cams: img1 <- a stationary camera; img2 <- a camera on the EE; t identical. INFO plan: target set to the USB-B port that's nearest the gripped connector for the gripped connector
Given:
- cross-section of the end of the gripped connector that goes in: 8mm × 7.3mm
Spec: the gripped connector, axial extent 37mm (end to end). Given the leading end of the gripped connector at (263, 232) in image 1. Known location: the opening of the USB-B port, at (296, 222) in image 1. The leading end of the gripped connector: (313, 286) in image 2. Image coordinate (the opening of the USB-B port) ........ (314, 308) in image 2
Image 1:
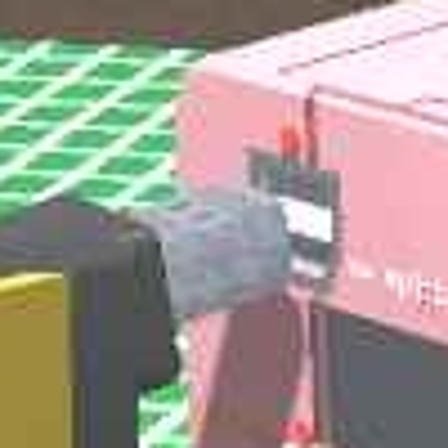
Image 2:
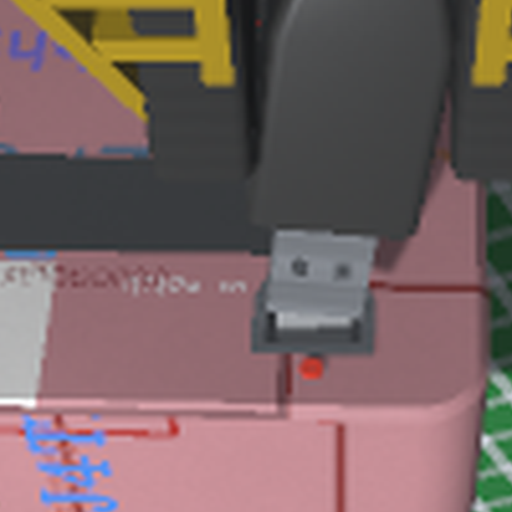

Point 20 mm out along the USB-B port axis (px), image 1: (83, 286)
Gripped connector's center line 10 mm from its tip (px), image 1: (149, 275)
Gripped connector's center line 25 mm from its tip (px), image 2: (352, 56)
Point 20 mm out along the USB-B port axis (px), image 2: (310, 152)
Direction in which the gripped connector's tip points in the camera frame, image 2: [-0.12, 0.69, 0.72]
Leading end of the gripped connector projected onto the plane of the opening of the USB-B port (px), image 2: (314, 308)
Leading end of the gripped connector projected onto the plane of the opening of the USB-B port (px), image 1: (296, 222)
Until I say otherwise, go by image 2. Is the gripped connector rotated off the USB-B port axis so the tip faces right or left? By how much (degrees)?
Left, 8 deg
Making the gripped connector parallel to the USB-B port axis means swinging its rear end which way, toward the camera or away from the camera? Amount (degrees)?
Toward, 6 deg
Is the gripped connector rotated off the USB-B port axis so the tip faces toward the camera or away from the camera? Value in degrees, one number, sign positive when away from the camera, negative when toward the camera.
-6
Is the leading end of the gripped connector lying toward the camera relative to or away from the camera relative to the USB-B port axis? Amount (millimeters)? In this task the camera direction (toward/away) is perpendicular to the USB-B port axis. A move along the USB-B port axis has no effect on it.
0 mm
